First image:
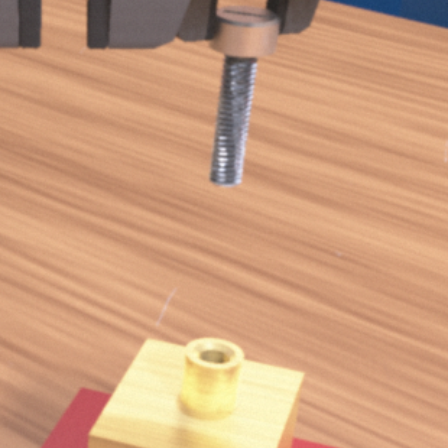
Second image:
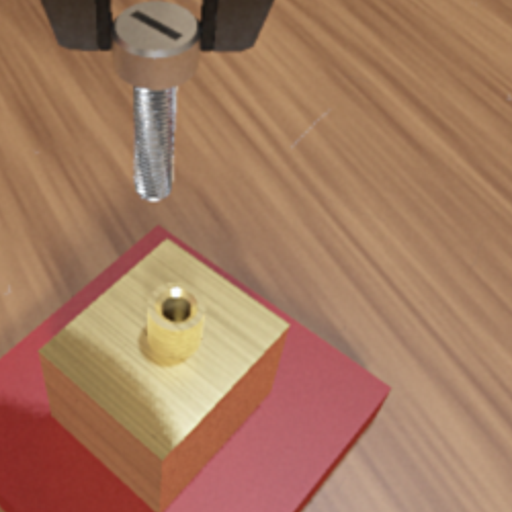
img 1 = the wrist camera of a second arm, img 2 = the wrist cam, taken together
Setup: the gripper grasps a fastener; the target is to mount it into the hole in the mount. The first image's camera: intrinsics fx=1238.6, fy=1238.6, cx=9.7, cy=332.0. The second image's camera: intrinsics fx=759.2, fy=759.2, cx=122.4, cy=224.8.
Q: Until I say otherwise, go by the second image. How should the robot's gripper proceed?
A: Shift the fastener 4.9 mm right and 4.1 mm farther from the camera. Then slide it straight in.
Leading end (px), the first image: [224, 181]
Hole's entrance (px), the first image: [214, 352]
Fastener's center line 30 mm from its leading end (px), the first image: [246, 15]
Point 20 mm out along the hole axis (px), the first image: [226, 263]
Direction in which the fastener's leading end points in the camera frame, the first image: [-0.03, 0.86, 0.50]
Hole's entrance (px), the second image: [176, 305]
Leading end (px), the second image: [153, 187]
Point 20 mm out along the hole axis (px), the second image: [180, 243]
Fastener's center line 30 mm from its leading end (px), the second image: [156, 26]
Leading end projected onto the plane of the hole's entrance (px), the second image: [150, 322]
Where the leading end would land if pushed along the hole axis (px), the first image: [201, 366]
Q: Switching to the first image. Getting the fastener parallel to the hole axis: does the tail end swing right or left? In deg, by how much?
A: 0 deg
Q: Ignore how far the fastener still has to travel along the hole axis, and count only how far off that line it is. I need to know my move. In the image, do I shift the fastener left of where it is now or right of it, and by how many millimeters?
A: Right of it, 2.2 mm
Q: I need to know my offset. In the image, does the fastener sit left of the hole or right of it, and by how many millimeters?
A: Left of it, 2.2 mm
